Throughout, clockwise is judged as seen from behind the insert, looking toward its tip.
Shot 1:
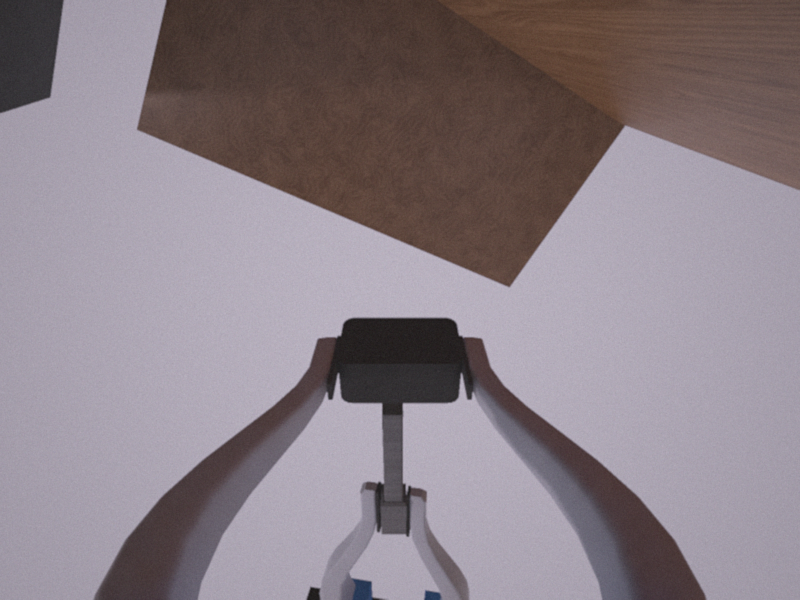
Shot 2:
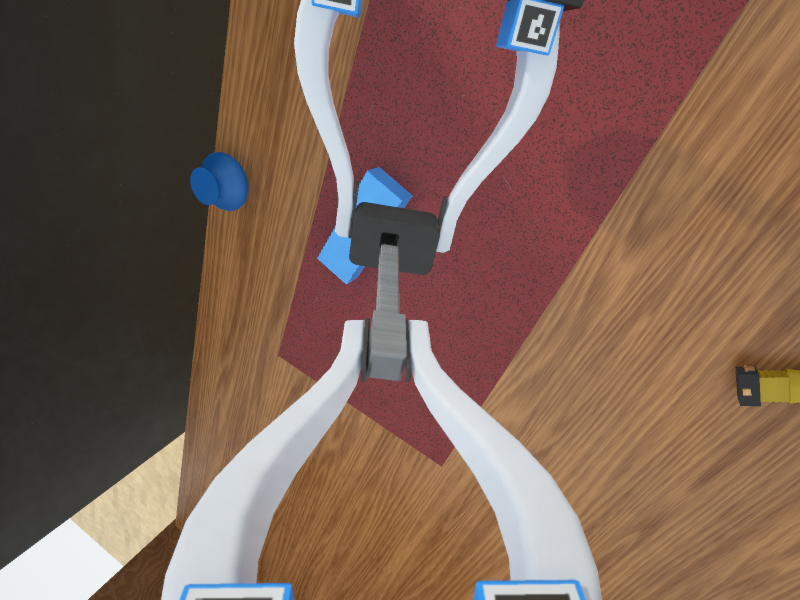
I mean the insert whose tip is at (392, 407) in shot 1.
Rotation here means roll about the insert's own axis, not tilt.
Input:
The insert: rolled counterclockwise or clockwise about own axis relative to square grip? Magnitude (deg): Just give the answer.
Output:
Clockwise, 9°
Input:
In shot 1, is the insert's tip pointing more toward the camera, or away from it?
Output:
Toward
